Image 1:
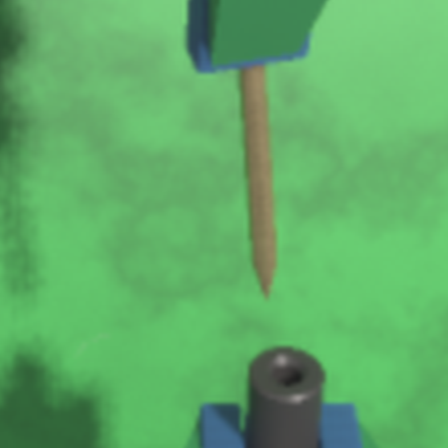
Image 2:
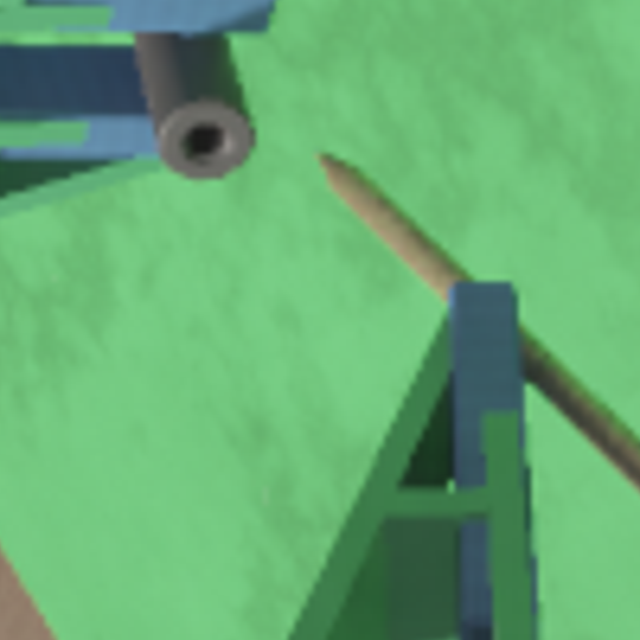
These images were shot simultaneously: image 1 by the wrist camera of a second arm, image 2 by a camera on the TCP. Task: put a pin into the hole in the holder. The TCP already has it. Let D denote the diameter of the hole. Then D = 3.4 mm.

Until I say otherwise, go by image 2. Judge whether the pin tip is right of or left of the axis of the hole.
right
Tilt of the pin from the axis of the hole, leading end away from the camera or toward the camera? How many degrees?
toward, 5°
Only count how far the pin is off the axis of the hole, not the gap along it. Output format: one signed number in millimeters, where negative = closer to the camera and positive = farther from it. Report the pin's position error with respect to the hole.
2.4
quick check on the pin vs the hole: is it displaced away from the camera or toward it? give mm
away from the camera, 2.4 mm
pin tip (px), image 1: (266, 298)
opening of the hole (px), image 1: (286, 370)
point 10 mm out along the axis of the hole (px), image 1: (292, 305)
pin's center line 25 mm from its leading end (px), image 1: (253, 89)
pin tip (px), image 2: (318, 152)
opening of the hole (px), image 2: (207, 143)
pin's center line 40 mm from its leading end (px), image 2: (585, 412)
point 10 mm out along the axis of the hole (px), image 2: (224, 210)
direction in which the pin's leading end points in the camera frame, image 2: [-0.54, -0.55, 0.64]
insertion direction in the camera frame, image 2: [-0.21, -0.63, 0.75]
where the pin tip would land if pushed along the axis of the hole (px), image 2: (312, 135)
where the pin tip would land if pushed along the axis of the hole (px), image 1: (265, 315)
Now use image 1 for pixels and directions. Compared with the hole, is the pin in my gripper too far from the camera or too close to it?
It's too far from the camera.
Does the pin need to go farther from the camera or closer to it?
Closer to the camera, by 9.1 mm.
